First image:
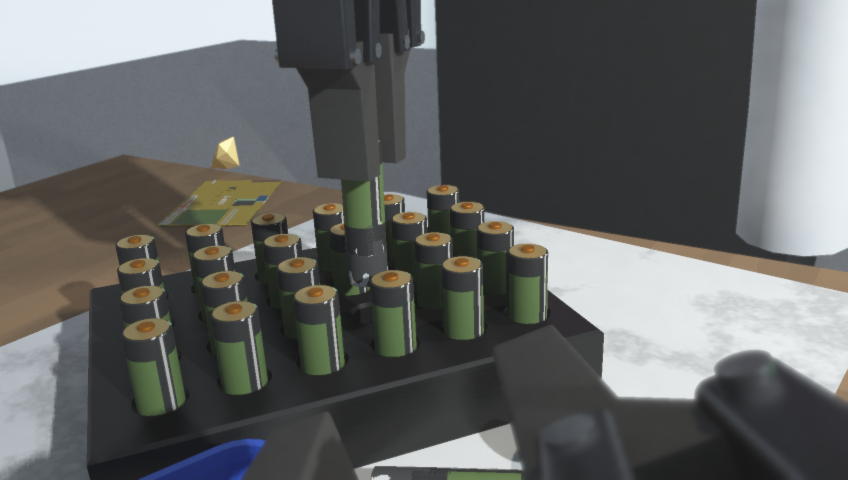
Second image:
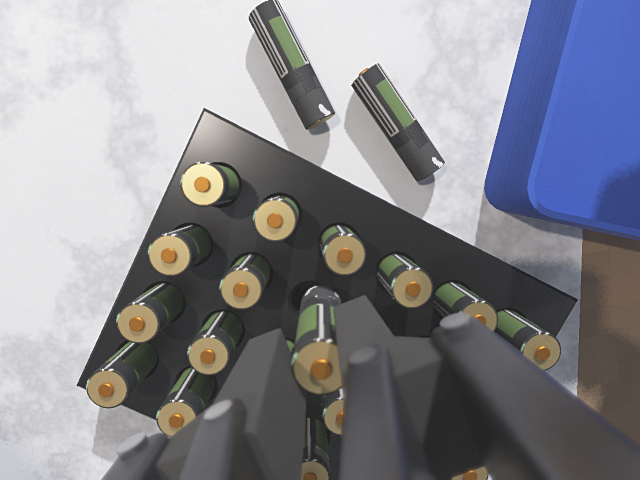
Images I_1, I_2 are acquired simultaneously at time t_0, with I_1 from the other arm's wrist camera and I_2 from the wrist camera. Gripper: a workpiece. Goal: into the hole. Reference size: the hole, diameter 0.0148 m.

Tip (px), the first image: (368, 279)
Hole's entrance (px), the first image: (372, 312)
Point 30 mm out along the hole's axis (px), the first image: (366, 237)
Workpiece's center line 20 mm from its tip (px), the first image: (364, 227)
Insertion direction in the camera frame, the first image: [0.04, 0.93, 0.37]
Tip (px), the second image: (320, 304)
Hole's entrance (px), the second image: (309, 301)
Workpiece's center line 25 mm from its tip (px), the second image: (321, 329)
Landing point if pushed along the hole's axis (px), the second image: (319, 293)
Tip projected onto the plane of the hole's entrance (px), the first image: (371, 318)

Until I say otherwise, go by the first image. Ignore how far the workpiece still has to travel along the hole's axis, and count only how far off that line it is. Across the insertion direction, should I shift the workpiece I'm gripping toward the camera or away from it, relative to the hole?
I should shift it away from the camera.

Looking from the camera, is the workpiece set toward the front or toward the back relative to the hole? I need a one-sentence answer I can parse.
It is set toward the front.

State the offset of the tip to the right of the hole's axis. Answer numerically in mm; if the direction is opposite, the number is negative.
-0.5

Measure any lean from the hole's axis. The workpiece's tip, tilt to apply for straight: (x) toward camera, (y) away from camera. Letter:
y

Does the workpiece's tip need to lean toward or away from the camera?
It needs to lean away from the camera.

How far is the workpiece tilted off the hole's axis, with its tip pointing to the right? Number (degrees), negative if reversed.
-1
